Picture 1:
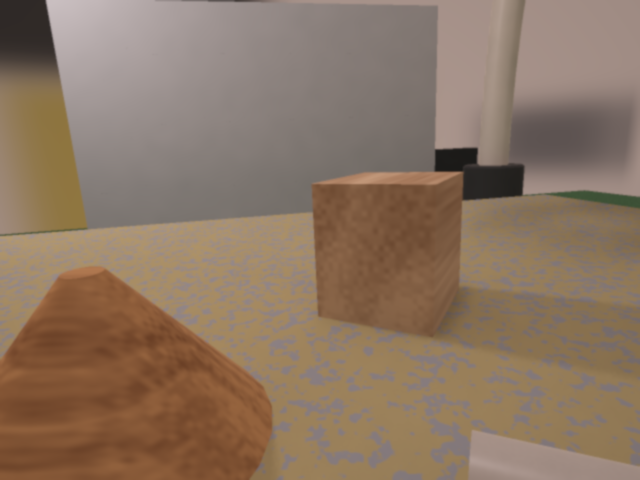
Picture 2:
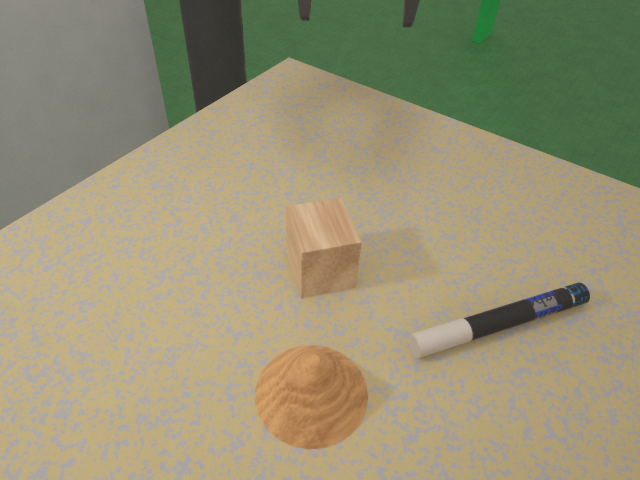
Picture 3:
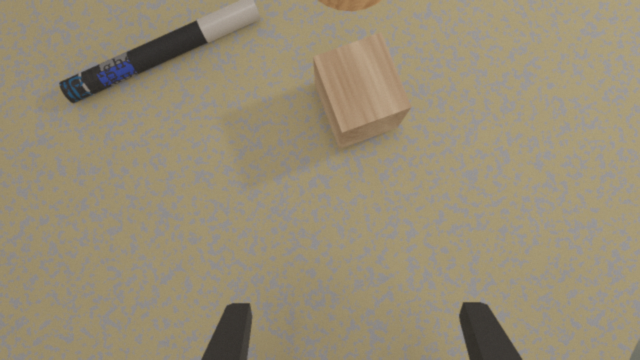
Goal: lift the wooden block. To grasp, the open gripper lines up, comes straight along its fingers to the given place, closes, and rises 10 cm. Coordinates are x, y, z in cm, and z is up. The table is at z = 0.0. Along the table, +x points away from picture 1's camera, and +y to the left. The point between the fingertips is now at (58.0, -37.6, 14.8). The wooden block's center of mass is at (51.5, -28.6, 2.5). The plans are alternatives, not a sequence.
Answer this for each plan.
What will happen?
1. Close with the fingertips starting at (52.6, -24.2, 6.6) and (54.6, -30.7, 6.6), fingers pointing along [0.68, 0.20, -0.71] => The fingers miss it, and close on air.
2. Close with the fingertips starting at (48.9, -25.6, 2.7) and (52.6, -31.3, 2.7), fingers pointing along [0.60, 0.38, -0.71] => A finger hits the wooden block on the way in.
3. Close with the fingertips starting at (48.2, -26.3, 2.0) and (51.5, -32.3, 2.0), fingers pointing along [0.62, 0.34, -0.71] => It slips out as the fingers close.
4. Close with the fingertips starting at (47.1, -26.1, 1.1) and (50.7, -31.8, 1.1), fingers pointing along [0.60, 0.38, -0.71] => It slips out as the fingers close.
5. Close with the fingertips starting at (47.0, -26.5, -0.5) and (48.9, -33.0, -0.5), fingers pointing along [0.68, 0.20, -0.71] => A finger hits the table on the way in.
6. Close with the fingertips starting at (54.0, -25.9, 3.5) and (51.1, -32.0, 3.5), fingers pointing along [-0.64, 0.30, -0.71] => It's held firmly, and lifts cleanly.
